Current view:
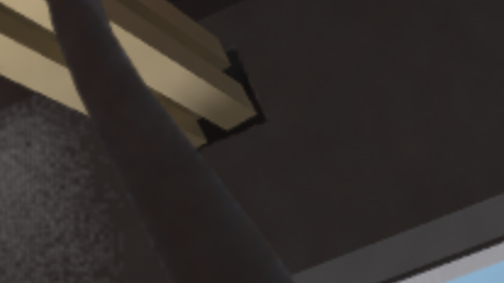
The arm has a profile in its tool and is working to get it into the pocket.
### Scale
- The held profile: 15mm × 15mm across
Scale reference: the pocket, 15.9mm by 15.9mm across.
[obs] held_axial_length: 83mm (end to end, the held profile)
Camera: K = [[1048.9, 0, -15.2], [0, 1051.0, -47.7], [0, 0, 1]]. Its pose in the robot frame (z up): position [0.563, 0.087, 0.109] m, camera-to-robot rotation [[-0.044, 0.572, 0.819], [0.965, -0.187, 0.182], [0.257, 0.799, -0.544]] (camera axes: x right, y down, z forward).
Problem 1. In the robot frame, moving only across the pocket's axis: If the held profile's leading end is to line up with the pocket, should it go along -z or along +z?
-z
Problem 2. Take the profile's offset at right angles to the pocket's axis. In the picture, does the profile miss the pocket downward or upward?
It misses downward in the picture.
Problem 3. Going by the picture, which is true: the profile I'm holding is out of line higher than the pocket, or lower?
lower
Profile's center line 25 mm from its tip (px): (132,58)
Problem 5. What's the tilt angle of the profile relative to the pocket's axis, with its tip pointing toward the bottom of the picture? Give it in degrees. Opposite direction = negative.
-3
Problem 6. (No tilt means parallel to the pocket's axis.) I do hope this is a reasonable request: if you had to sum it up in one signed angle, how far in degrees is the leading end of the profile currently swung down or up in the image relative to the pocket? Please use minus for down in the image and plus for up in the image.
+3°
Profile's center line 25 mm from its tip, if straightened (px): (157,45)
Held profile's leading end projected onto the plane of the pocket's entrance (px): (232,141)
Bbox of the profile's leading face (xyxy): [144, 38, 256, 157]
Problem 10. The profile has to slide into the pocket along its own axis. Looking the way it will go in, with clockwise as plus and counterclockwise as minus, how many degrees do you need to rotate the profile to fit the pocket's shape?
+3°
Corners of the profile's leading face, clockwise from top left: (144,81), (217,38), (256,113), (178,157)
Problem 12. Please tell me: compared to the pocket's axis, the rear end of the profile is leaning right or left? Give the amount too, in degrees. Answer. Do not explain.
Left, 9°
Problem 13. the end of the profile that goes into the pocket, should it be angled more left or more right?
left
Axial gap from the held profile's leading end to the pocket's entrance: 26.8 mm
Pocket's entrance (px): (211,99)
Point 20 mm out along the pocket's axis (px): (185,64)
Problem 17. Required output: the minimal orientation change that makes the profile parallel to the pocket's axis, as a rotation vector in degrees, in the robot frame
[0, 0, -10]
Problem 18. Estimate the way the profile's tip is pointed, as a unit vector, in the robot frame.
[0.80, 0.61, 0.00]
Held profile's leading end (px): (198,97)
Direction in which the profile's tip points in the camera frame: [0.55, 0.34, 0.76]
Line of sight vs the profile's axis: 27°
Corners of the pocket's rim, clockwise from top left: (159,80), (233,47), (266,119), (188,152)
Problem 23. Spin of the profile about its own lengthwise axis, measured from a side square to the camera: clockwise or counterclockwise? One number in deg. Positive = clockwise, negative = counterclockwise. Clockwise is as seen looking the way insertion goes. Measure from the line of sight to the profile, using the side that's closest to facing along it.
31
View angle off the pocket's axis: 22°
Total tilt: 10°
